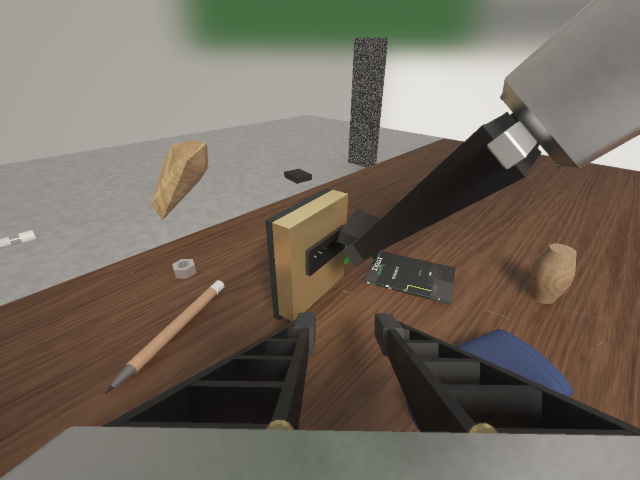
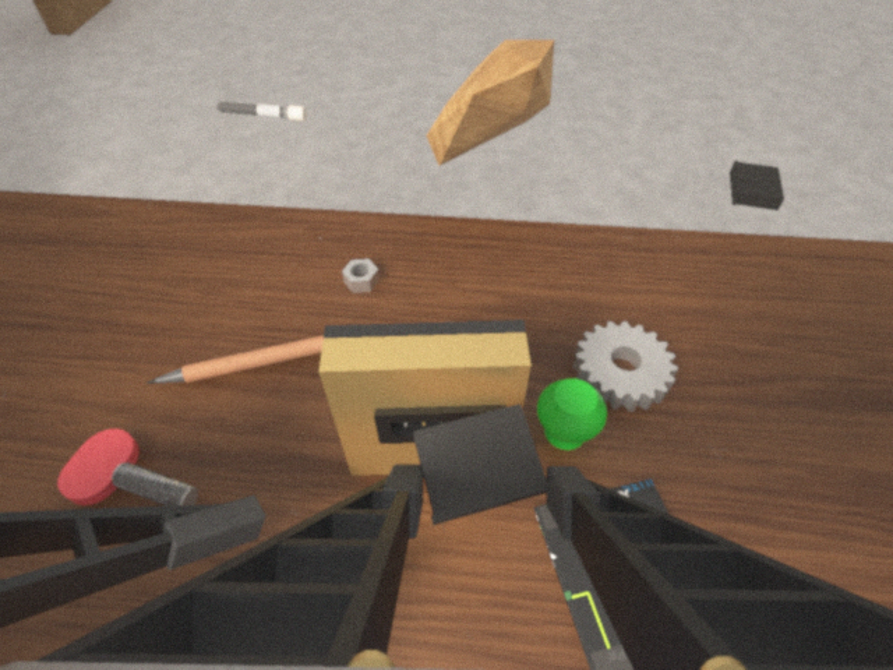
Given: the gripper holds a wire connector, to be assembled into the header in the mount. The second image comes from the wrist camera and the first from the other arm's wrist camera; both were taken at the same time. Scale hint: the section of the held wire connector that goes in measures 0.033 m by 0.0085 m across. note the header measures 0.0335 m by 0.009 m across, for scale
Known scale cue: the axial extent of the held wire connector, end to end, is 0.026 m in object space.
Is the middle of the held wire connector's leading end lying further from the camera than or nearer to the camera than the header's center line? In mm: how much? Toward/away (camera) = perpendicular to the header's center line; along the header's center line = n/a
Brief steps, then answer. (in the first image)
The first image: leading end at (346, 223), header at (328, 249)
The second image: leading end at (466, 420), header at (441, 428)
Let g be the gap along the axis, d the offset away from the first image's camera, and s the offset downward in the first image
s ≈ -20.2 mm
In the first image it looks 5.2 mm out along the axis: 0.89 g + 0.46 d + 0.02 s = 5.2
In the second image it looks 7.7 mm across the axis (right is positive): 0.83 d - 0.56 s = 7.7
Solving: g = 8.5 mm, d = -4.4 mm
Final answer: 4.4 mm nearer

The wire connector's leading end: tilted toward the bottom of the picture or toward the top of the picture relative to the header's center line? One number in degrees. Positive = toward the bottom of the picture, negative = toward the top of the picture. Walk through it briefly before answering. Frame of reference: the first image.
Leading end at (346, 223)
10 mm back along its center line: (361, 230)
If it were straight, that would be at (360, 228)
The difference has a component of 1.3 px toward the bottom of the picture
At about 1.57 px/mm, that's 1.3 / 1.57 = 0.8 mm
Its back end leans asin(0.8 / 10) = 5° that way, so its leading end points toward the top of the picture
Final answer: -5

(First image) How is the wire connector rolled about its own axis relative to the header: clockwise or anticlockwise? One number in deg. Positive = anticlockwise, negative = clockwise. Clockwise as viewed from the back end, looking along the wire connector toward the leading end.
0

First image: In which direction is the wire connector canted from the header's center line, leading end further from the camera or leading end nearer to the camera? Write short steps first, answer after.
Leading end at (346, 223)
10 mm back along its center line: (361, 230)
If it were straight, that would be at (360, 228)
The difference has a component of 2.1 px further from the camera
At about 0.63 px/mm, that's 2.1 / 0.63 = 3.3 mm
Its back end leans asin(3.3 / 10) = 19° that way, so its leading end points nearer to the camera
Final answer: nearer

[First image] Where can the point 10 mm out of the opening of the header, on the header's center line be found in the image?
(341, 254)

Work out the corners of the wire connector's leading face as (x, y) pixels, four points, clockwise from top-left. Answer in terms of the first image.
(355, 208), (352, 218), (336, 241), (340, 230)

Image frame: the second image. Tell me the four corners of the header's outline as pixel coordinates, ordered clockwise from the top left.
(390, 423), (491, 419), (490, 433), (392, 436)

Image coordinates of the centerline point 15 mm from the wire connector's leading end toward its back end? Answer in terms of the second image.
(480, 469)

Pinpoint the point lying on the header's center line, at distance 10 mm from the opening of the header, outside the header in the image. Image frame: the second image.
(442, 455)

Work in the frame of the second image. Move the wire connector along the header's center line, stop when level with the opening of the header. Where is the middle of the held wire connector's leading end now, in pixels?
(464, 396)

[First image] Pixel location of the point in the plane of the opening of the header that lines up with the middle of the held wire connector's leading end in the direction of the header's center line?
(335, 220)

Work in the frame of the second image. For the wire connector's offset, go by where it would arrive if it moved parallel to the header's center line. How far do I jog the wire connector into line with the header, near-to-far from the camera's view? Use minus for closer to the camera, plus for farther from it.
+19.0 mm

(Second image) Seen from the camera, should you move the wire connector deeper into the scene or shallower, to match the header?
Deeper

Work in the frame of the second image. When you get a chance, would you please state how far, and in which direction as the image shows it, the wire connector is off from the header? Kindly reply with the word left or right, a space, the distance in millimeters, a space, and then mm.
right 8.1 mm

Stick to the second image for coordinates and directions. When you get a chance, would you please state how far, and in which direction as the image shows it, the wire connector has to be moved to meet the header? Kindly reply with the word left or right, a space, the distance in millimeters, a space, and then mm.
left 8.1 mm
